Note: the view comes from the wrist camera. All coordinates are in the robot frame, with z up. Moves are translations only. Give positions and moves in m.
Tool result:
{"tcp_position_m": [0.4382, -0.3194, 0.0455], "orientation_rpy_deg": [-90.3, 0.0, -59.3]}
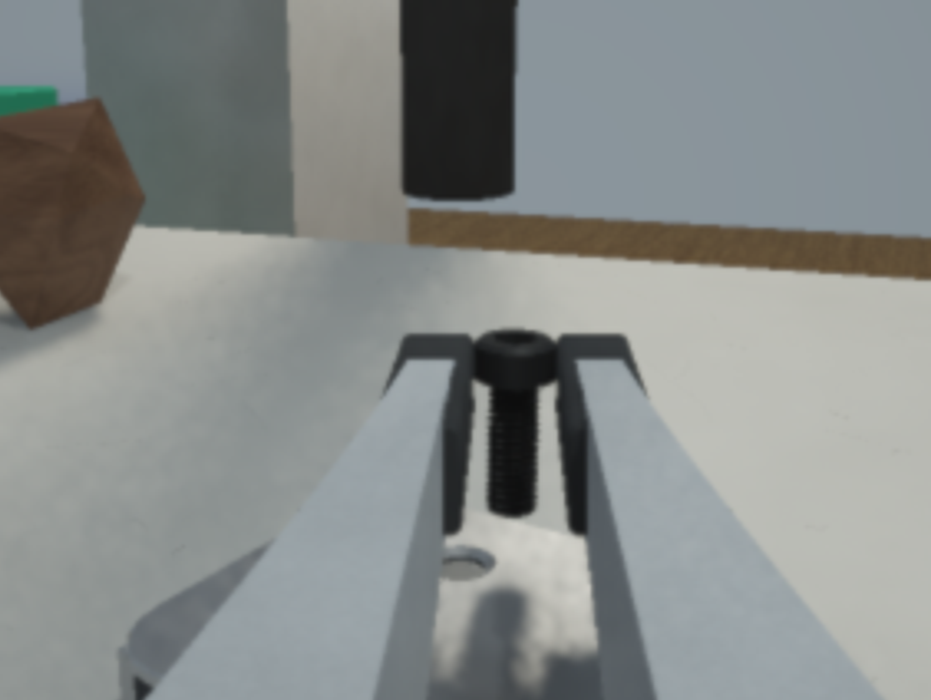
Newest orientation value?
[-90.3, 0.0, -59.3]
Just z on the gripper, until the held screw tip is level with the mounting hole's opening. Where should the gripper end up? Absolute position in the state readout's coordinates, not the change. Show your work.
Now at [0.4382, -0.3194, 0.0455]
Move by [0.0000, 0.0000, -0.0091]
x: 0.4382 + 0.0000 = 0.4382
y: -0.3194 + 0.0000 = -0.3194
z: 0.0455 - 0.0091 = 0.0364
Answer: [0.4382, -0.3194, 0.0364]
